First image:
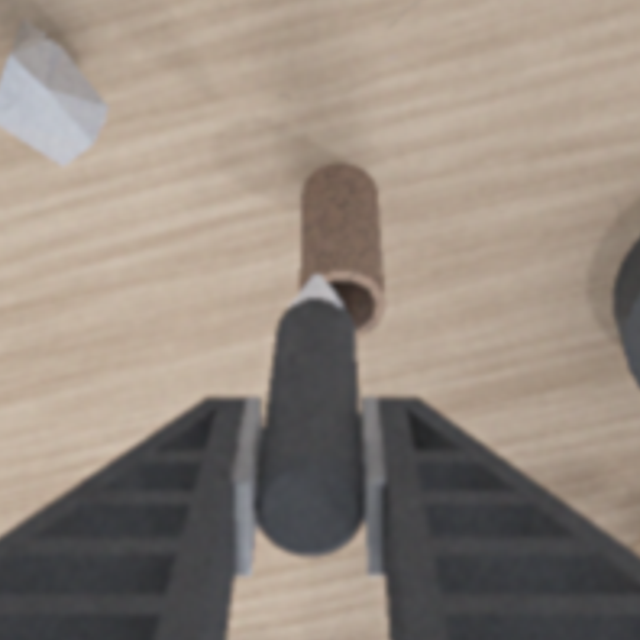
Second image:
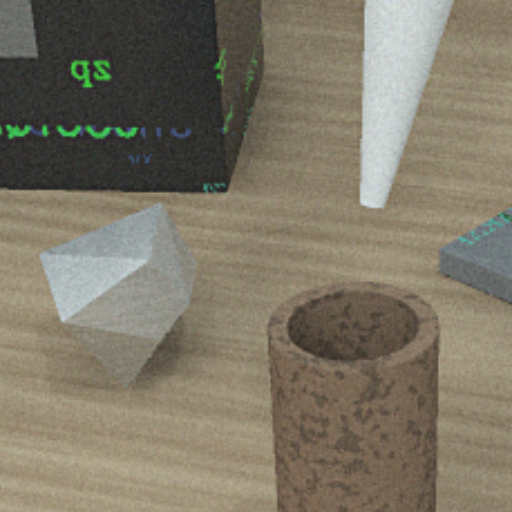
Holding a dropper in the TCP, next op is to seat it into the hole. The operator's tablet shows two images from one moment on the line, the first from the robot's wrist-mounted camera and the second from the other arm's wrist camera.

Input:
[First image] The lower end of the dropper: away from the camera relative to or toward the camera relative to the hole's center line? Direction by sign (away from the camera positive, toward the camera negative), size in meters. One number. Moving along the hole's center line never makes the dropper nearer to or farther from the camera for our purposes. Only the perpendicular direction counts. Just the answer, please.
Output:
-0.009
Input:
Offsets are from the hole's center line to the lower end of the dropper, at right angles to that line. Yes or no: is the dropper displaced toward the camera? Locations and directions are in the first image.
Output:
Yes
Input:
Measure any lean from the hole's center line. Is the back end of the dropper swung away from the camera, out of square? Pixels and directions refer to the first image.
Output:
No
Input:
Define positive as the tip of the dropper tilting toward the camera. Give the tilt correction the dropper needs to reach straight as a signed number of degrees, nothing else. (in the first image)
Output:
21
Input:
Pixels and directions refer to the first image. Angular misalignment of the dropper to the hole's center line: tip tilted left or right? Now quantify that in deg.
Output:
0°
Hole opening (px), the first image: (342, 306)
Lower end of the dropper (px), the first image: (317, 281)
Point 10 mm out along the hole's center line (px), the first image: (343, 343)
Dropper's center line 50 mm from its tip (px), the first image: (314, 385)
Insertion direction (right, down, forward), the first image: [-0.01, -0.63, 0.77]
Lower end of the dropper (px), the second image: (372, 205)
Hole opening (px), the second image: (353, 325)
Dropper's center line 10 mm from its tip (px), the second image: (393, 84)
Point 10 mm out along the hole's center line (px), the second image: (350, 216)
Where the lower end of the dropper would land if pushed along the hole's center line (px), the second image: (372, 265)
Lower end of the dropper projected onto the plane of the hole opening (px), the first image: (317, 261)
